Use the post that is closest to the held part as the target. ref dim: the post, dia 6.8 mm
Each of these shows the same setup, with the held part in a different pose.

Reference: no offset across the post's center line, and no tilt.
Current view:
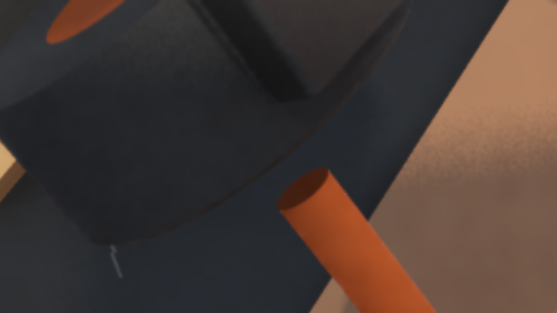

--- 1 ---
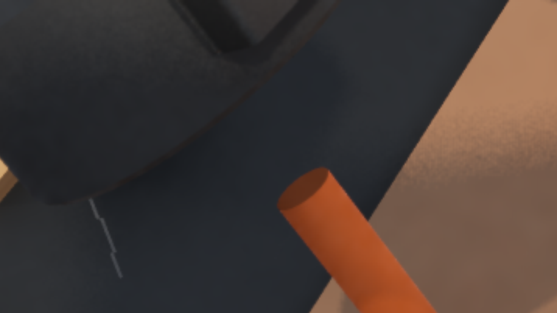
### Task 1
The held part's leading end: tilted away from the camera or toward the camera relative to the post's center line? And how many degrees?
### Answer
0.1° toward
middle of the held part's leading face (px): (193, 66)
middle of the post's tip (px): (302, 188)
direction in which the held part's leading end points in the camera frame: [0.63, 0.68, 0.38]

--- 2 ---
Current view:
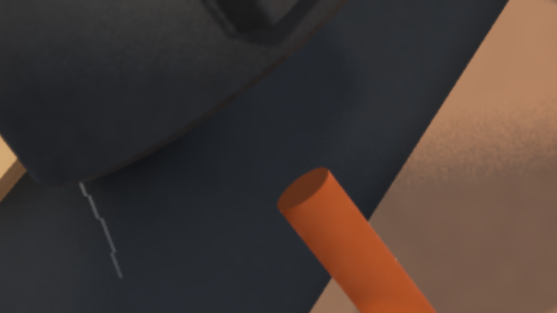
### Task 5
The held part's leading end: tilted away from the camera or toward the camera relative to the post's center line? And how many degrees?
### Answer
1.1° toward
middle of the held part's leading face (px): (203, 53)
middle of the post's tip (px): (302, 188)
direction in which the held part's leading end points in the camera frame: [0.59, 0.71, 0.37]

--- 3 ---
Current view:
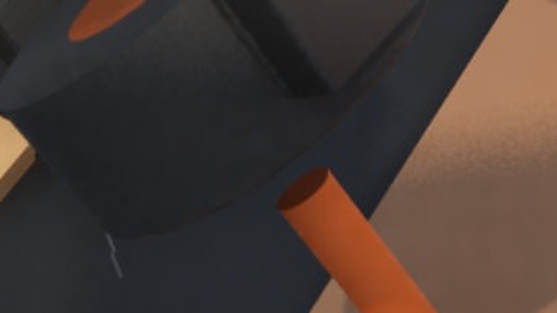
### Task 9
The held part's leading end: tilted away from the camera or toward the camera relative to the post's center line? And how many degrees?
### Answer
0.0°
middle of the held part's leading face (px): (258, 104)
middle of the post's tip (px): (302, 188)
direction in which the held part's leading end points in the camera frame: [0.64, 0.67, 0.38]

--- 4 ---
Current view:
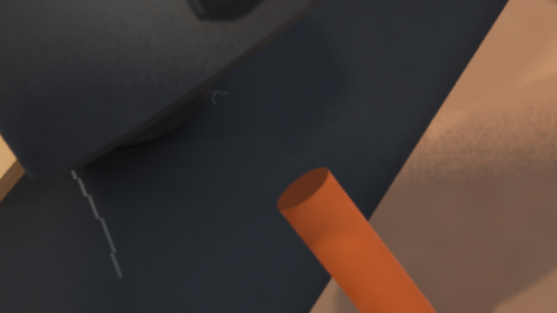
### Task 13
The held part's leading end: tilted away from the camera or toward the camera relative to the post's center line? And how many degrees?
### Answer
9.3° toward
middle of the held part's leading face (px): (198, 66)
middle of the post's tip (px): (302, 188)
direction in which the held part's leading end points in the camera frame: [0.57, 0.78, 0.25]

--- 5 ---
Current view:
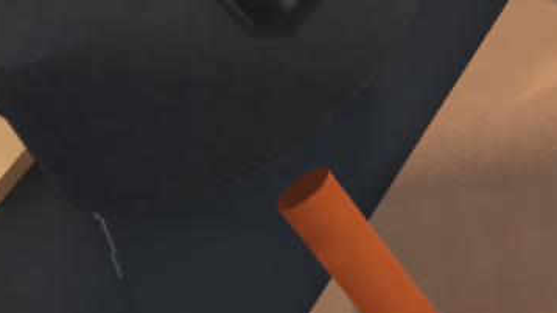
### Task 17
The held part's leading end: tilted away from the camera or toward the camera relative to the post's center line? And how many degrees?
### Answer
8.2° away
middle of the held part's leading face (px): (228, 78)
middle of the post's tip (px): (302, 188)
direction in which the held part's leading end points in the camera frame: [0.54, 0.66, 0.52]

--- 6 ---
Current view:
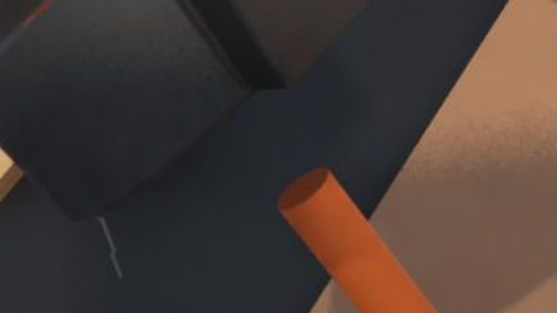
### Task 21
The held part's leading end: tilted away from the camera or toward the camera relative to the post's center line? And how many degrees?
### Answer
7.4° toward
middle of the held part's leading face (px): (216, 85)
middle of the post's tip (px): (302, 188)
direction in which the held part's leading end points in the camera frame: [0.69, 0.68, 0.24]

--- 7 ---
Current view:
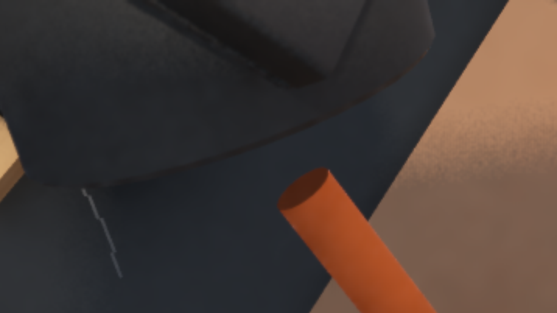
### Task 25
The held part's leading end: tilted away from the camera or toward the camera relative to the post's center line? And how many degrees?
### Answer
3.4° toward
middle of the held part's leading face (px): (223, 104)
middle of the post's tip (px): (302, 188)
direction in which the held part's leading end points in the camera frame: [0.34, 0.86, 0.38]
